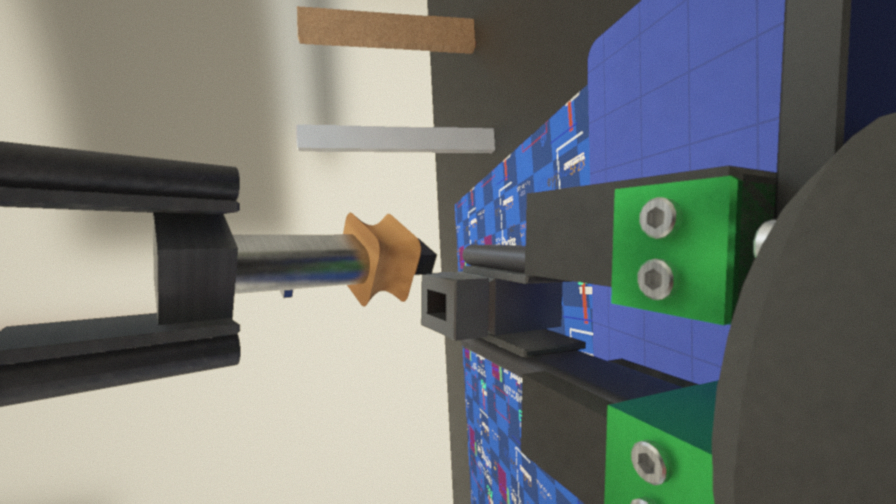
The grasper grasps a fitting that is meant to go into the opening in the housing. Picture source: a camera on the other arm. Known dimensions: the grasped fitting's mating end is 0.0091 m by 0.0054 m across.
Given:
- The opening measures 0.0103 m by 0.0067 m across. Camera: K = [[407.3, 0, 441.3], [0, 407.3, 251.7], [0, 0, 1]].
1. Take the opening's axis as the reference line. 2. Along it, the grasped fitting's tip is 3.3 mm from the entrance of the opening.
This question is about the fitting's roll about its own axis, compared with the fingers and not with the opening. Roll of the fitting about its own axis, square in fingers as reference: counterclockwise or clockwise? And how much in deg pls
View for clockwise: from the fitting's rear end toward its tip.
25° clockwise

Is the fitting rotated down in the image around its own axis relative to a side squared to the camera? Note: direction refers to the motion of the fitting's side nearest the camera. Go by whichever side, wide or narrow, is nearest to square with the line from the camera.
yes

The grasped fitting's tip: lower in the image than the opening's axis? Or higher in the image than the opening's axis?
higher

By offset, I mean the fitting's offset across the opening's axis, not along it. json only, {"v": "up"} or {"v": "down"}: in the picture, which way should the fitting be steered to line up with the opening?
{"v": "down"}

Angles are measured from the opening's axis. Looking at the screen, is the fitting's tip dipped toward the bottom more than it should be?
No

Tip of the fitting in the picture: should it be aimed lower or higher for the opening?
lower

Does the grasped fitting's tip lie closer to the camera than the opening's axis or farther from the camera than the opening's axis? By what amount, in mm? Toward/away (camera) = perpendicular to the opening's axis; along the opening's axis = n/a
1.8 mm closer

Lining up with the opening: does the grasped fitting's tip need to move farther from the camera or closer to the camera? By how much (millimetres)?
1.8 mm farther

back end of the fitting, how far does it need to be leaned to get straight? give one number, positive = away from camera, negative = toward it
+7°

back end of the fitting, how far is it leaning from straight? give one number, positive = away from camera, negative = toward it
-7°

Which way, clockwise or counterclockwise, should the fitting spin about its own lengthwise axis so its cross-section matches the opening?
counterclockwise

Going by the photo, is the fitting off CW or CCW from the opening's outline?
It's off 25° CW.

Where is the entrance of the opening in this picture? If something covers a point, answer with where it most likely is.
(436, 304)

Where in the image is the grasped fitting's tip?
(425, 255)

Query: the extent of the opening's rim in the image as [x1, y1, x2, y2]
[426, 288, 446, 321]

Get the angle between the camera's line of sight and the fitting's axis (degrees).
55

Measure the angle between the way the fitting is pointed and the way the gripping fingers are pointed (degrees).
3

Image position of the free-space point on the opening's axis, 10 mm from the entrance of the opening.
(399, 307)

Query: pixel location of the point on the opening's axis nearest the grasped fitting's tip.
(424, 305)

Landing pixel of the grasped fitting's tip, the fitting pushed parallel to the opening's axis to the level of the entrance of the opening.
(437, 255)
